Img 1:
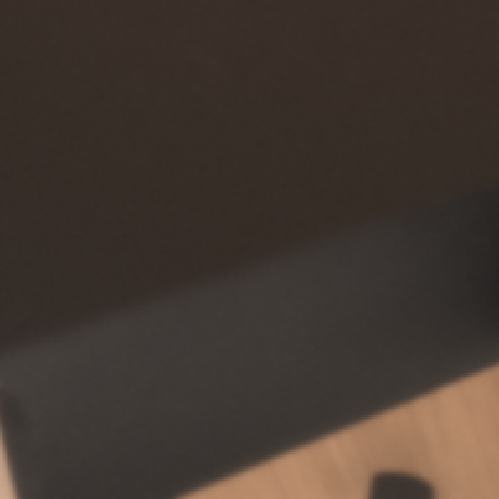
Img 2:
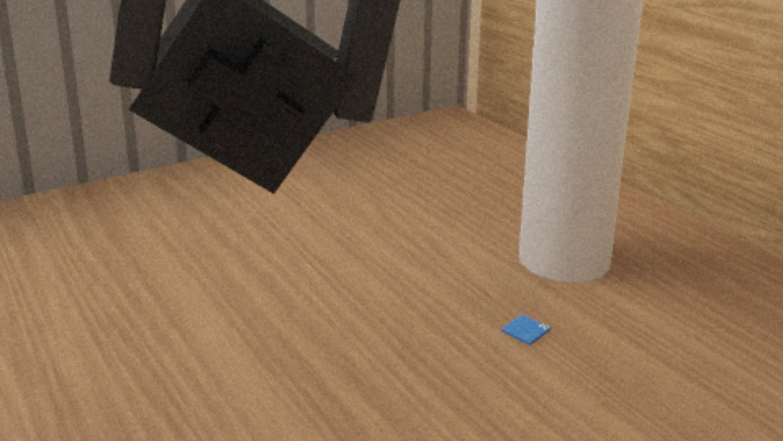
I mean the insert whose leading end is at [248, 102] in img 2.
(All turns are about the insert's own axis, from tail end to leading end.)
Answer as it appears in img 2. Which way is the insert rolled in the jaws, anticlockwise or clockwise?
Clockwise
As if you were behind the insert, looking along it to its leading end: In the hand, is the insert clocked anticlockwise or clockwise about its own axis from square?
Anticlockwise
